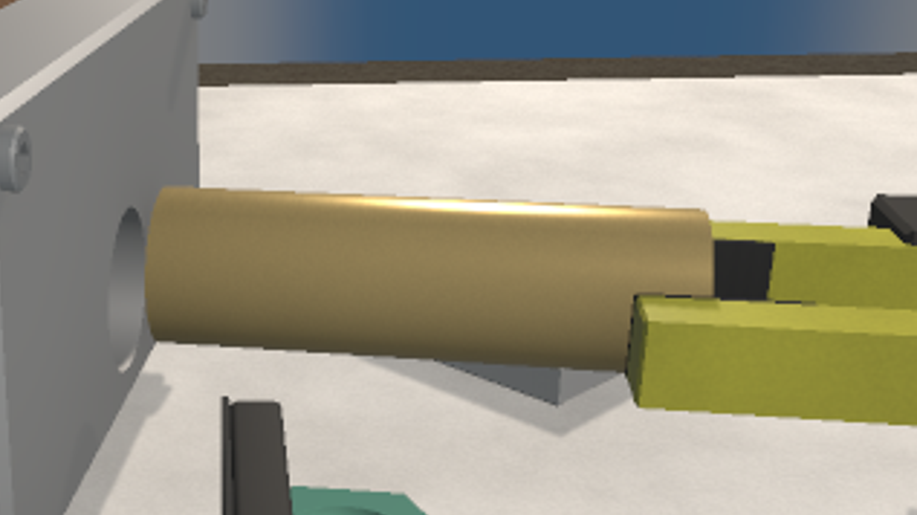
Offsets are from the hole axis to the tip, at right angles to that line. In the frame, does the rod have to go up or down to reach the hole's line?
It has to go down in the frame.
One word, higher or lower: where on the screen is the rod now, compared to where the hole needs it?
higher
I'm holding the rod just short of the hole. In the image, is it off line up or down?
up
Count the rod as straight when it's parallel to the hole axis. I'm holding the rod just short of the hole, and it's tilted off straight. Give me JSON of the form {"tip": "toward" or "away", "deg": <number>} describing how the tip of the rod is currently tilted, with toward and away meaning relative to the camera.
{"tip": "away", "deg": 2}
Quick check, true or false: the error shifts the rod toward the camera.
False
